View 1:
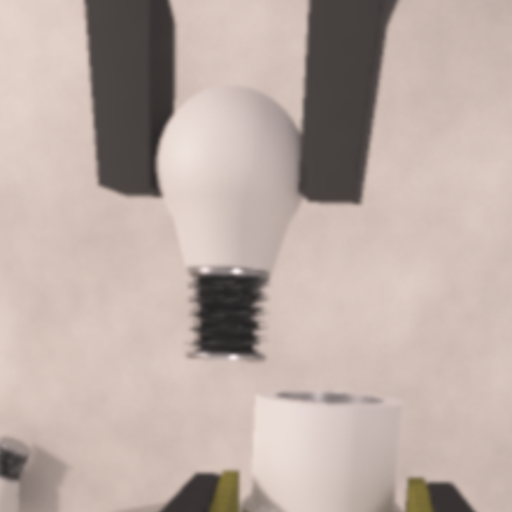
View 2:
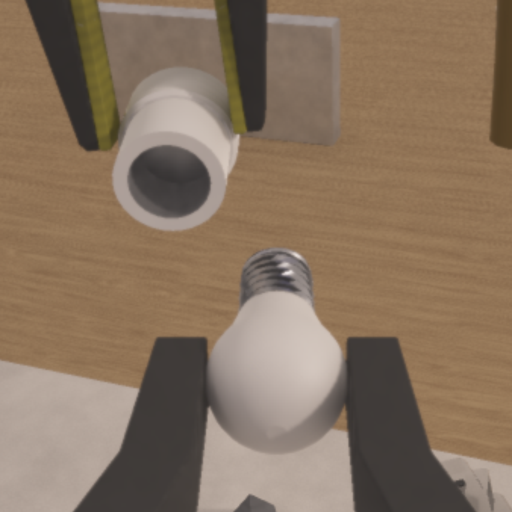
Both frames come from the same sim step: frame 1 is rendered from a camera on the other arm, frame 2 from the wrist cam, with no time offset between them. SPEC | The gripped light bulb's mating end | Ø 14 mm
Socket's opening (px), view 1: (329, 397)
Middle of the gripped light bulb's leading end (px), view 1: (226, 359)
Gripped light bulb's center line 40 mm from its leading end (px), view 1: (235, 94)
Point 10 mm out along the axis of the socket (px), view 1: (334, 324)
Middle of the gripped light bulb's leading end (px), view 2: (276, 274)
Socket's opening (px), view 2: (169, 182)
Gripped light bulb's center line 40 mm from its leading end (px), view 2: (276, 430)
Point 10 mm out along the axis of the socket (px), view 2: (162, 209)
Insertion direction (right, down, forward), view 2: [0.00, -0.50, 0.87]
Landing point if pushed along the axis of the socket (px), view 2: (276, 265)
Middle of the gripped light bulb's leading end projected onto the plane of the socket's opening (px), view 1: (225, 378)

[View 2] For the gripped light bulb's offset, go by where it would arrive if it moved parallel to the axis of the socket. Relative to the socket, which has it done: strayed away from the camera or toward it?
away

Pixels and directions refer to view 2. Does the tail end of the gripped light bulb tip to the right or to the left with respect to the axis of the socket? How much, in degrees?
Right, 0.9°

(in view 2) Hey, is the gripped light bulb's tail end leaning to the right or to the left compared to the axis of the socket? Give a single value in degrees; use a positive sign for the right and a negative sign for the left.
0.9

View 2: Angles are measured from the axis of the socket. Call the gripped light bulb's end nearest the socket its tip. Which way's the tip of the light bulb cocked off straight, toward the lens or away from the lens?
Toward

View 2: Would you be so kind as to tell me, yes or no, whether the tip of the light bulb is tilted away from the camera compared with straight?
No
